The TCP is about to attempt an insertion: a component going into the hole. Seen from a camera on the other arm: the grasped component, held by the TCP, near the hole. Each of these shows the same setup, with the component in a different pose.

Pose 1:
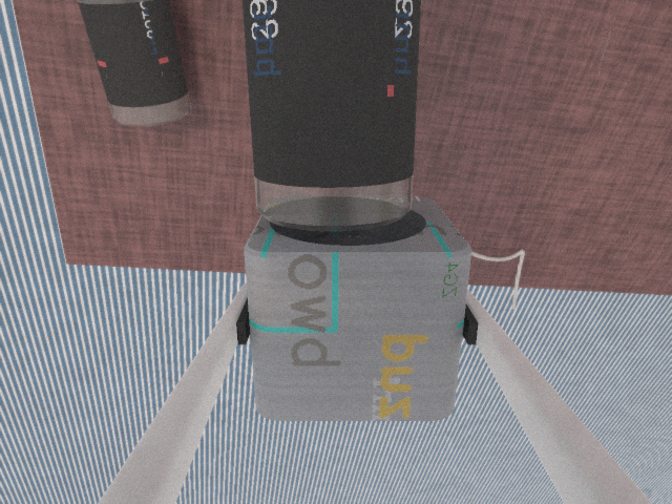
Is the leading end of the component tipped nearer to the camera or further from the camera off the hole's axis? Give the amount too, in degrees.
Nearer, 1.4 deg
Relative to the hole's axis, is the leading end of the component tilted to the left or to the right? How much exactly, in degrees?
Right, 0.6 deg

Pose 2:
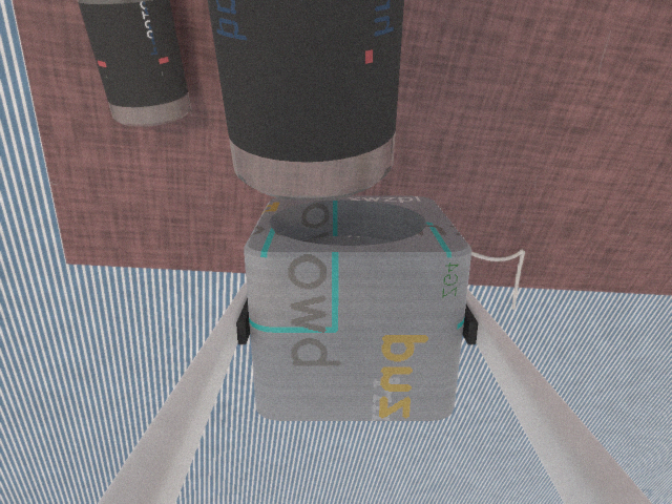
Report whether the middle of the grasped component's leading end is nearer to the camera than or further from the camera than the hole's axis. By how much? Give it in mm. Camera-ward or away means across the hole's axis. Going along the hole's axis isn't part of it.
Further, 0.8 mm
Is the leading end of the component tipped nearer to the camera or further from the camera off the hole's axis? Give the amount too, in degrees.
Further, 15.7 deg
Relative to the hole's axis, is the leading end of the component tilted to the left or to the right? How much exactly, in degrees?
Right, 0.8 deg

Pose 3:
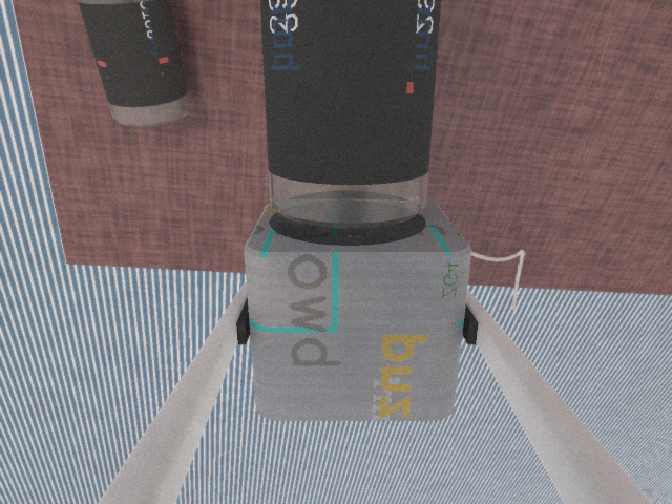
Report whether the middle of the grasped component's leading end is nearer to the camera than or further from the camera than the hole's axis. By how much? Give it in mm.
Nearer, 0.1 mm
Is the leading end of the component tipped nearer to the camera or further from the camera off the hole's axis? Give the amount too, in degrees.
Further, 0.4 deg
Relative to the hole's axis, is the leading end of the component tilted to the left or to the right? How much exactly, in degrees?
Left, 0.2 deg

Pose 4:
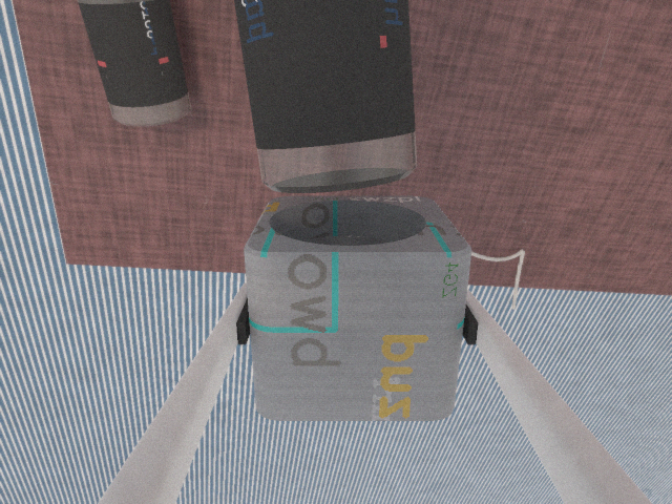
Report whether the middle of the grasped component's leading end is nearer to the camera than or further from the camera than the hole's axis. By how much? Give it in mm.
Further, 2.6 mm
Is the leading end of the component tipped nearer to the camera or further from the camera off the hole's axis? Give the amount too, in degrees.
Nearer, 3.3 deg
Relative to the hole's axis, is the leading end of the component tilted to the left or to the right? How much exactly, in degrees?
Right, 6.1 deg

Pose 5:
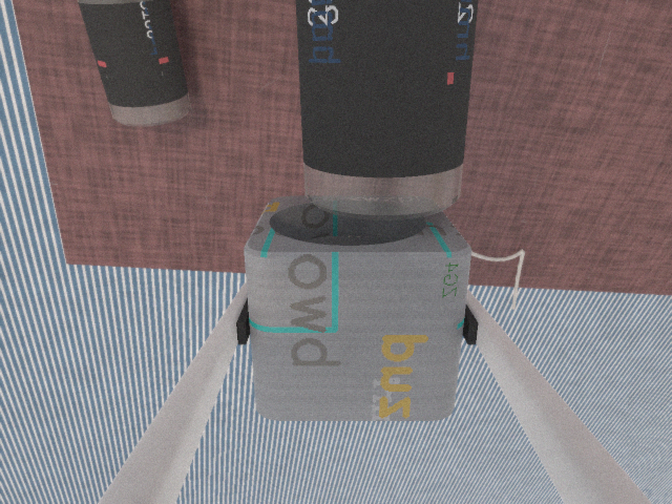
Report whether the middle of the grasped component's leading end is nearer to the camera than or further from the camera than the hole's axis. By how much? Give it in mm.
Further, 2.1 mm
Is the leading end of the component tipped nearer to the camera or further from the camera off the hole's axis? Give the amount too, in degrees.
Further, 3.1 deg
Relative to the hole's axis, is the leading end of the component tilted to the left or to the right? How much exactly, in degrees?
Right, 0.9 deg
